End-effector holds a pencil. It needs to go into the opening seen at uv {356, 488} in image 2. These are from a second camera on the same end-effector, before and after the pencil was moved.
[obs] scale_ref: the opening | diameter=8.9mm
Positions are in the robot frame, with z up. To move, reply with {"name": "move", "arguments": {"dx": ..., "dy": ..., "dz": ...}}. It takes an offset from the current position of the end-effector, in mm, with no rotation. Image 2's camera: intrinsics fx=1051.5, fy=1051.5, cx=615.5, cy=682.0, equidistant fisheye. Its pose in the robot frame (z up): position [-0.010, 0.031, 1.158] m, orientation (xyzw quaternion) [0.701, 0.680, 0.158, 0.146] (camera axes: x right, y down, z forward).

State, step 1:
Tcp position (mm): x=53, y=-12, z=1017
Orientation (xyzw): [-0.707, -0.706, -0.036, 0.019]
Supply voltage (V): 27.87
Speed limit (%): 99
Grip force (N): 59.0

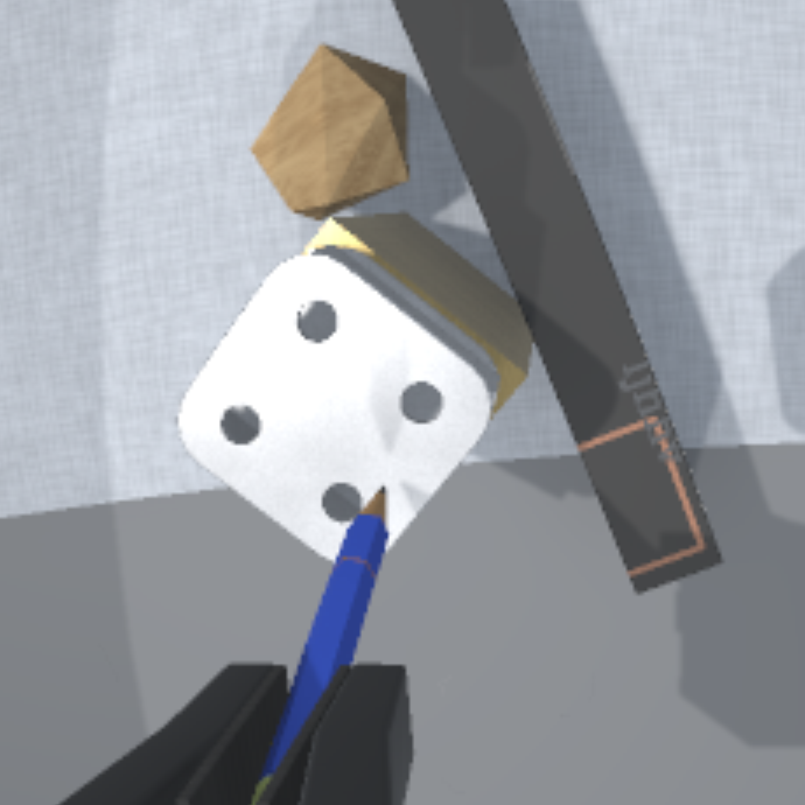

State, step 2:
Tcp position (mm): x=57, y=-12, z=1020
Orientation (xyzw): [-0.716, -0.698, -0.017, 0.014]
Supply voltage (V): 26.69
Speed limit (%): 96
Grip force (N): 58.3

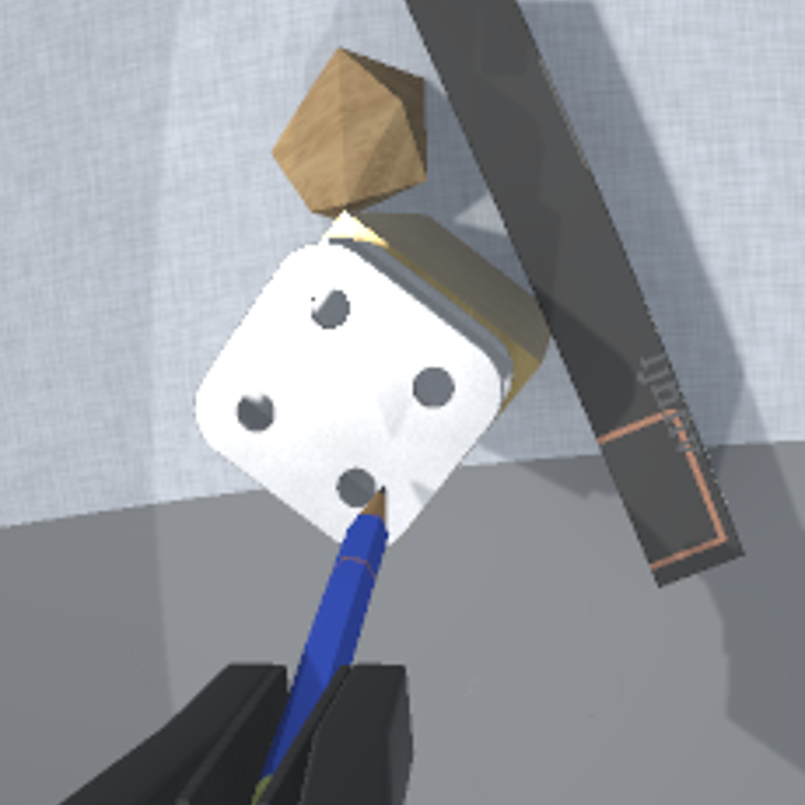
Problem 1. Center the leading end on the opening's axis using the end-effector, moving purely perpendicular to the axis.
{"name": "move", "arguments": {"dx": 2, "dy": -8, "dz": 0}}

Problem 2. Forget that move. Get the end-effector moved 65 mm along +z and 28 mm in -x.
{"name": "move", "arguments": {"dx": -28, "dy": 0, "dz": 65}}

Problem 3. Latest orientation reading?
[-0.716, -0.698, -0.017, 0.014]

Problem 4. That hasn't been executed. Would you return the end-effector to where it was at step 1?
{"name": "move", "arguments": {"dx": -4, "dy": 0, "dz": -3}}
